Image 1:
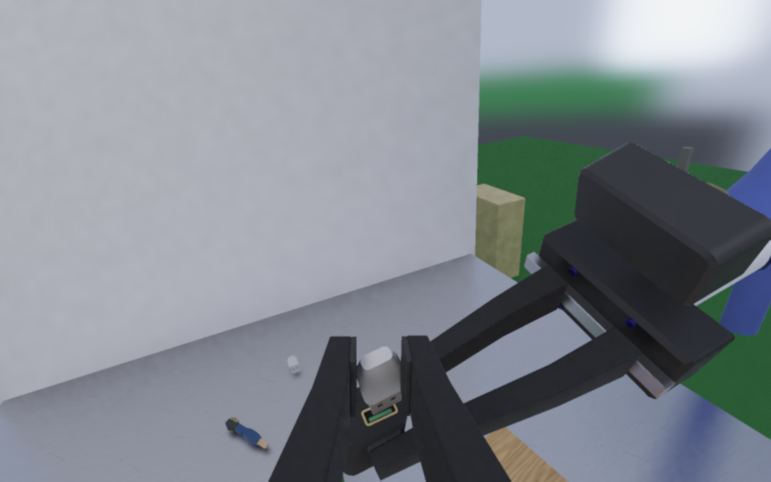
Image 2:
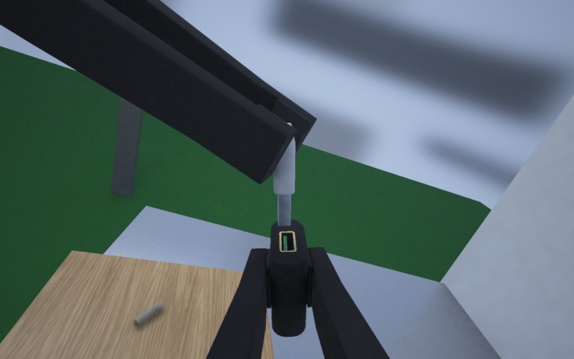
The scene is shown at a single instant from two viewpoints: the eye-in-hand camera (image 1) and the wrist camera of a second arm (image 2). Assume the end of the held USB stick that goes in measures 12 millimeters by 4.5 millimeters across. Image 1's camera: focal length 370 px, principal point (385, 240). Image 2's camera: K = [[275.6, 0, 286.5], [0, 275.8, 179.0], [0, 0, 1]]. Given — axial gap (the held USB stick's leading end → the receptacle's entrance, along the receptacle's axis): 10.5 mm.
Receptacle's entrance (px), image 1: (379, 411)
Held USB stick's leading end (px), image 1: (385, 402)
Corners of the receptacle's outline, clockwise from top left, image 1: (363, 412), (390, 400), (396, 411), (367, 424)
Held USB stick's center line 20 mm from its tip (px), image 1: (380, 379)
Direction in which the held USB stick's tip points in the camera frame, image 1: [0.08, 0.70, 0.71]
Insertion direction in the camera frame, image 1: [-0.04, 0.73, 0.68]
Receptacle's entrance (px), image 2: (287, 241)
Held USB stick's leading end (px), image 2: (283, 219)
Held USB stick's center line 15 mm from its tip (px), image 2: (283, 181)
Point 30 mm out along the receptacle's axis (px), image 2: (287, 169)
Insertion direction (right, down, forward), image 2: [0.00, 0.93, 0.37]
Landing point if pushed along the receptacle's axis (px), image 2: (283, 243)
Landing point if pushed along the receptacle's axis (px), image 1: (384, 414)

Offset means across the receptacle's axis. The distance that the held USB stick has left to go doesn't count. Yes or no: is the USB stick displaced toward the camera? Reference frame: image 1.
Yes

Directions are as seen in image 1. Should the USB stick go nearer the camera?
No

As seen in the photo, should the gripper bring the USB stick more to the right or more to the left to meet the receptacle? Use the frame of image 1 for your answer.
It should bring it more to the left.

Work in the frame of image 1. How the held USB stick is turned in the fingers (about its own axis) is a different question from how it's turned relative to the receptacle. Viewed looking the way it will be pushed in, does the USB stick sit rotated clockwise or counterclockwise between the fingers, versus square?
counterclockwise

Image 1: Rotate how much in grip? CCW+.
-24°

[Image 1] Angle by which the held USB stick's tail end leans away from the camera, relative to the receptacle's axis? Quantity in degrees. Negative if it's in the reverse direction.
-3
